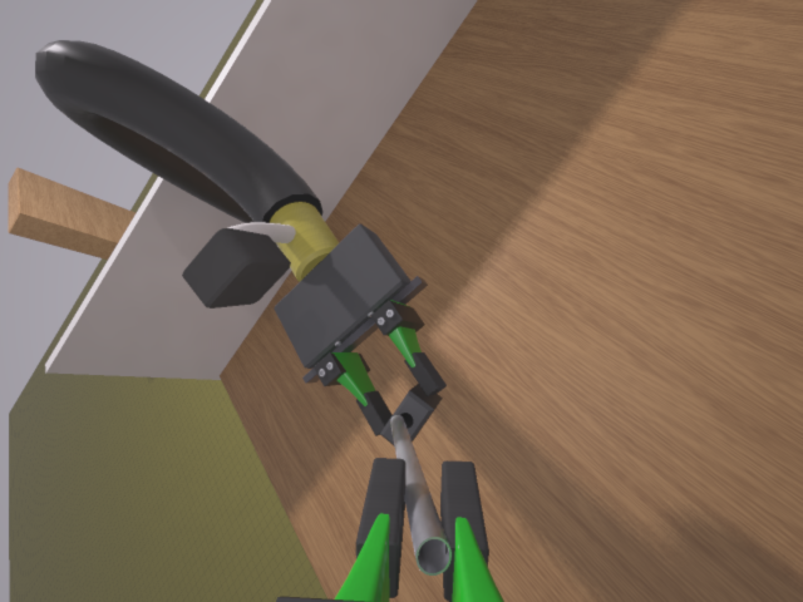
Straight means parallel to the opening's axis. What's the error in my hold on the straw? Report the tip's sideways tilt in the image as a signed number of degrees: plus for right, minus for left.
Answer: -21°
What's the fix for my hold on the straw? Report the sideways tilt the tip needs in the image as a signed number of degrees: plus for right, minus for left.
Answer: 21°
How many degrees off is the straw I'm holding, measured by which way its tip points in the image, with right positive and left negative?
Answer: -21°
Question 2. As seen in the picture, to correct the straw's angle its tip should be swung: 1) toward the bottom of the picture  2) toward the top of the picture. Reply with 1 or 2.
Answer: 2
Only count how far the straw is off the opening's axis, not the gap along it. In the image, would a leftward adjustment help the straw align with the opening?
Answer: No
